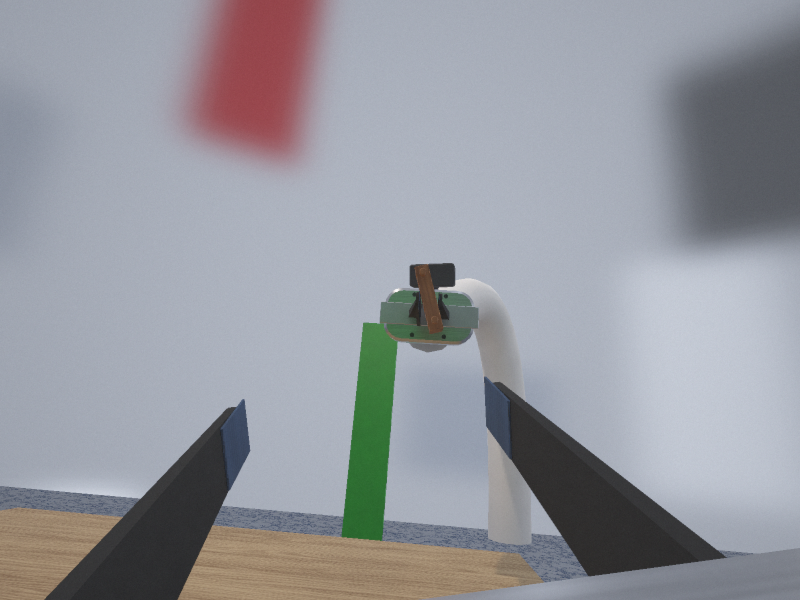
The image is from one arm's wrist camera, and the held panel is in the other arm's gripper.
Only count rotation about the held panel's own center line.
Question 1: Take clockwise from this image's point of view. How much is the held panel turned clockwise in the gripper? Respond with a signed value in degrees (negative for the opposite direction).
-17
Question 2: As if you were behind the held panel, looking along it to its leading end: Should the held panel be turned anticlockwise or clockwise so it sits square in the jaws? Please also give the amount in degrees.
anticlockwise, 17 deg
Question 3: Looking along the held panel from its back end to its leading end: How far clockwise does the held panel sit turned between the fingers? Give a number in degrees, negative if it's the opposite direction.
17
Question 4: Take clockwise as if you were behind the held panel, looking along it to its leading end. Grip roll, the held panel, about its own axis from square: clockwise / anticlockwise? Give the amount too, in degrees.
clockwise, 17 deg
